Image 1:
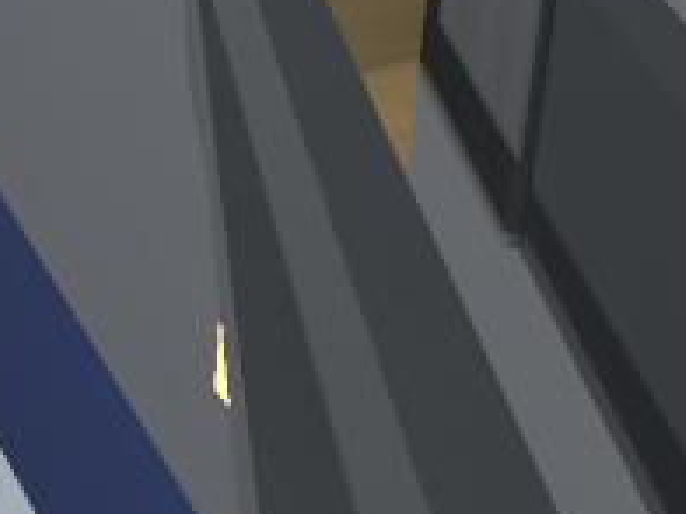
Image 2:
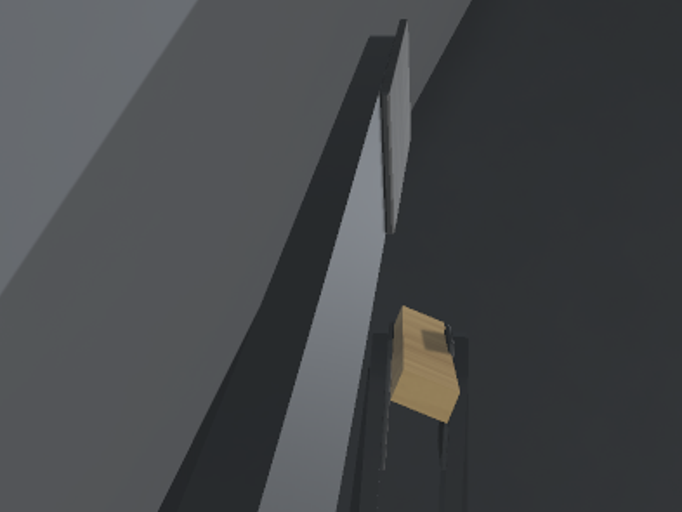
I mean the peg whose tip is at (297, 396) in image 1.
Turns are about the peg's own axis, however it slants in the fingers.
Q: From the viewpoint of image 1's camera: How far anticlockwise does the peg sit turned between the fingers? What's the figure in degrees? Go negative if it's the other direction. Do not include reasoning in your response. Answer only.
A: 20
